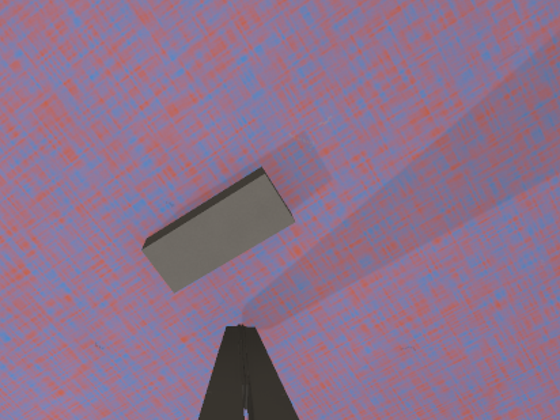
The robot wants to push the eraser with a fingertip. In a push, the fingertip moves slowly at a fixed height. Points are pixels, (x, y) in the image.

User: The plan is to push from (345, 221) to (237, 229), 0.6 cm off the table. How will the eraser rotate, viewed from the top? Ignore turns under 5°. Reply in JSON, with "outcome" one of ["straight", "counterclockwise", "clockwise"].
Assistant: {"outcome": "counterclockwise"}
